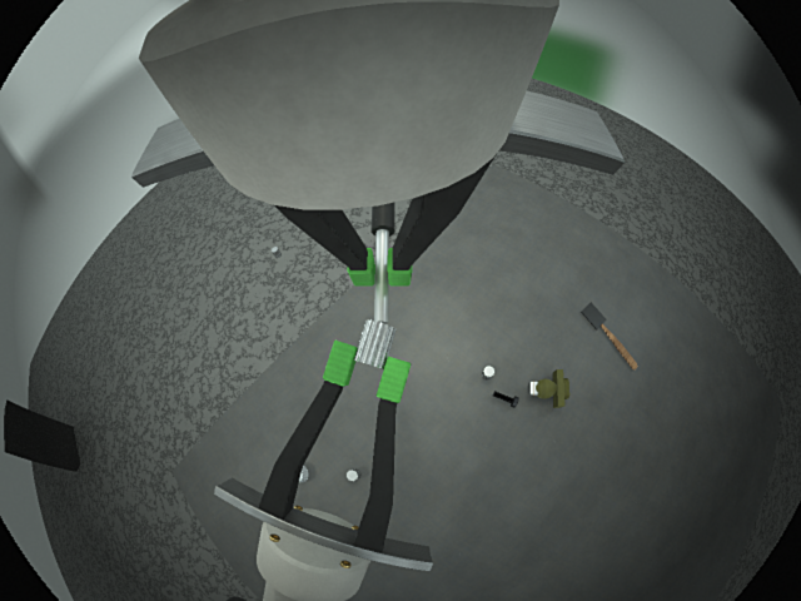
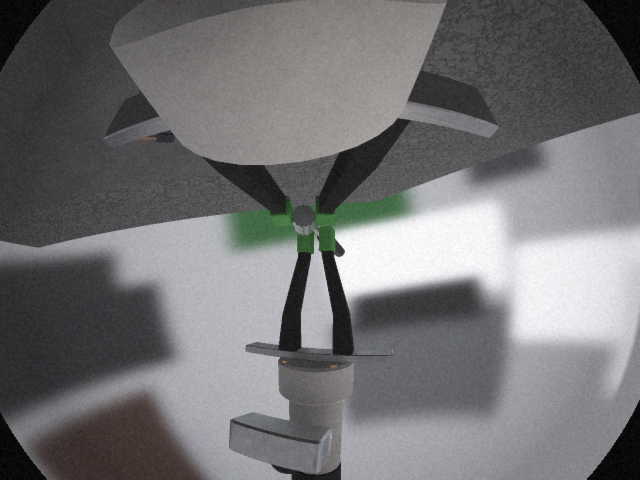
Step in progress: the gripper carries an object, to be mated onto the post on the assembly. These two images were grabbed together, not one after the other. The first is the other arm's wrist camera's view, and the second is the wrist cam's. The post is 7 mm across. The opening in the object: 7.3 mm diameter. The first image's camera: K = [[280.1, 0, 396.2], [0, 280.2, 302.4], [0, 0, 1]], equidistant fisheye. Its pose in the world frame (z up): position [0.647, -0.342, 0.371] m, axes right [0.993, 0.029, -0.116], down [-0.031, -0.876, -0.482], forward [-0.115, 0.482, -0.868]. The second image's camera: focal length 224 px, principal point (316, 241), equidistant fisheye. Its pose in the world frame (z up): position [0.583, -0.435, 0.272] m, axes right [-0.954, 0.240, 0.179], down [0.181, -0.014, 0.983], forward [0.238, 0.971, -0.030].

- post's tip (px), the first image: (381, 322)
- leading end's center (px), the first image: (381, 325)
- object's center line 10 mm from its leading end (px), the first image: (375, 345)
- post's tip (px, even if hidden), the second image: (306, 218)
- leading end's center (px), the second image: (304, 225)
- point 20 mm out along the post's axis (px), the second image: (296, 208)
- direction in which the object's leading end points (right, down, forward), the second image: [-0.01, 0.24, 0.97]
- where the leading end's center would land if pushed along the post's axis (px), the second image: (305, 226)
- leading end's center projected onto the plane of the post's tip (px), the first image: (381, 320)
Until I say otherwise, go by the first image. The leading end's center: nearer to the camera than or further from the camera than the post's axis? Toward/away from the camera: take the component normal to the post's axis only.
nearer
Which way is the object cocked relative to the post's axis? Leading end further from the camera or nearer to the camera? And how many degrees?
nearer, 1°
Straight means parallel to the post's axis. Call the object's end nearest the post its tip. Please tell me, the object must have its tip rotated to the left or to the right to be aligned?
To the left.
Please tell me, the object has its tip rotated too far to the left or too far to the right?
Too far to the right.
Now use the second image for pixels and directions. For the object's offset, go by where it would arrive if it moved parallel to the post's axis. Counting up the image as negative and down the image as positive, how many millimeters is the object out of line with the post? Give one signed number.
+5.4 mm
